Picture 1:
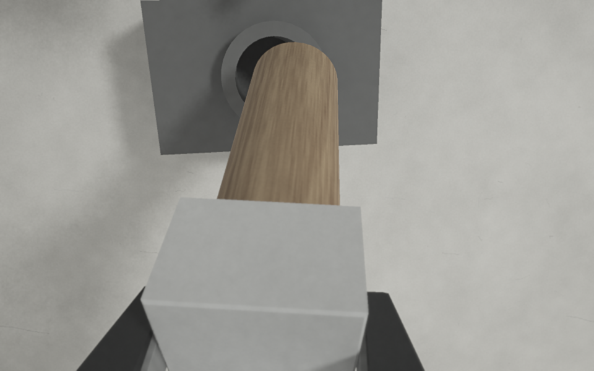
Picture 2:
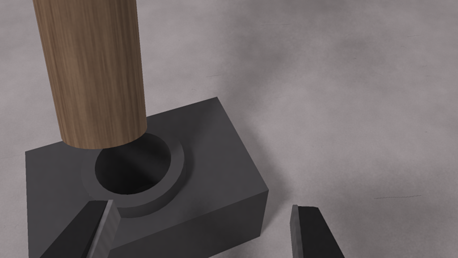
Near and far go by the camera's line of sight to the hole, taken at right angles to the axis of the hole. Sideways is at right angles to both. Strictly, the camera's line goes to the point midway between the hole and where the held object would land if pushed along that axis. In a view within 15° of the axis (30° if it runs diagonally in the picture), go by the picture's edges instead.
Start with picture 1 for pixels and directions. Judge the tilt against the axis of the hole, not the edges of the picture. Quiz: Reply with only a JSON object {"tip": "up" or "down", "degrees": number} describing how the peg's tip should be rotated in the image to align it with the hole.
{"tip": "down", "degrees": 22}
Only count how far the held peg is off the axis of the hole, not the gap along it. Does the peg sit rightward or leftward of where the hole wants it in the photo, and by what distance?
Rightward, 5.2 mm
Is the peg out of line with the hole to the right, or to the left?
right
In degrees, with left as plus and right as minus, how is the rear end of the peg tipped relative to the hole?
+10°
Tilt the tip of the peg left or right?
Left
